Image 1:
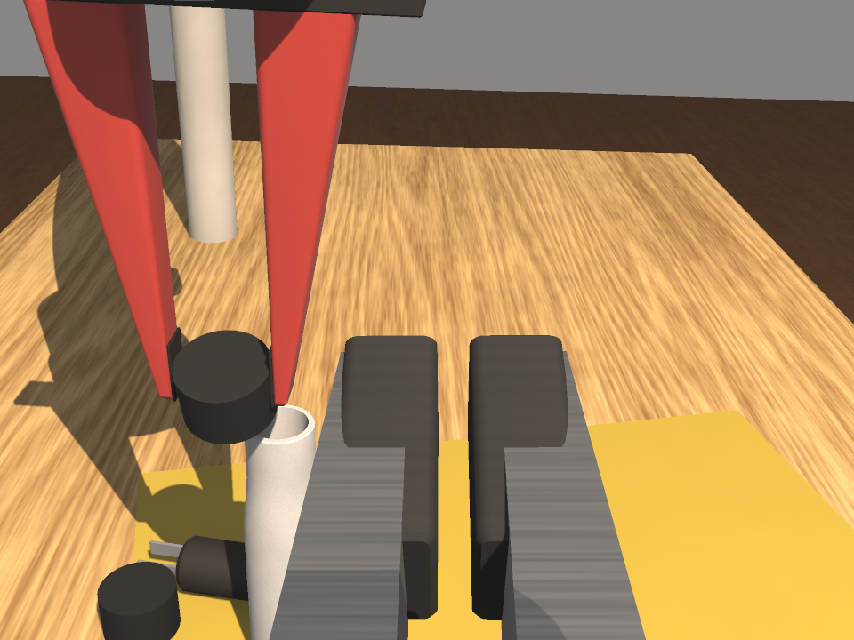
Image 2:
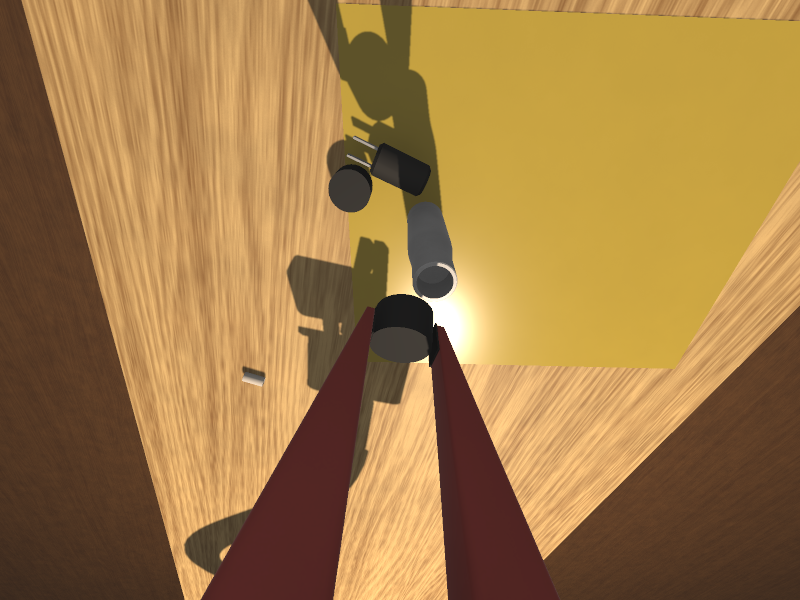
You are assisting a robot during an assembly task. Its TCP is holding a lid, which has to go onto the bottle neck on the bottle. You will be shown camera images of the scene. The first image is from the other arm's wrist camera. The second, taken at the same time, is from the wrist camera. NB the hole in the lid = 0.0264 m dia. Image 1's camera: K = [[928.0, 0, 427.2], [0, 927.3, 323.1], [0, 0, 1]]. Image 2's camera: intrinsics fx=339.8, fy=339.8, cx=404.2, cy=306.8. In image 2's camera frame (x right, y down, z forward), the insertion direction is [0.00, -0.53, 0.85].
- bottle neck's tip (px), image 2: (435, 282)

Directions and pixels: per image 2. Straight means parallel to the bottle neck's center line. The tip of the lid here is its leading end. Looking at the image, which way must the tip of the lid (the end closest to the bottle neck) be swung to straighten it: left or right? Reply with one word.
left

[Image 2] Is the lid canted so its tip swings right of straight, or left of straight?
Right

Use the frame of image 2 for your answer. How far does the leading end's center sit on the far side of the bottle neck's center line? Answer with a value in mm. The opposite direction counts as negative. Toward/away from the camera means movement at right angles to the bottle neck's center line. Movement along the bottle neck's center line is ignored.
8.9

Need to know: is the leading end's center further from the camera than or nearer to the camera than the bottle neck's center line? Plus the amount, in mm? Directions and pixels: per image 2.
8.9 mm further
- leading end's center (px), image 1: (230, 407)
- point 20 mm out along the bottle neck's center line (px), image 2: (438, 301)
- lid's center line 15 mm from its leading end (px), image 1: (224, 377)

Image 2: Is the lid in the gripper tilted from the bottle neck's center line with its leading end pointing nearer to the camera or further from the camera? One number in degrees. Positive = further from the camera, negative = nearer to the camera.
-17

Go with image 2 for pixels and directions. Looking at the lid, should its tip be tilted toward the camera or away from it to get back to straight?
away
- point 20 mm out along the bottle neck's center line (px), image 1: (277, 374)
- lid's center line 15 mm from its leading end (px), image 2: (401, 336)
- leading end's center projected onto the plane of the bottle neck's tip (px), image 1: (233, 445)
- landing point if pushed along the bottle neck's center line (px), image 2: (404, 298)
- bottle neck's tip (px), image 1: (279, 422)
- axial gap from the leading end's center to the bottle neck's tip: 15.2 mm
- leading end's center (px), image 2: (404, 313)
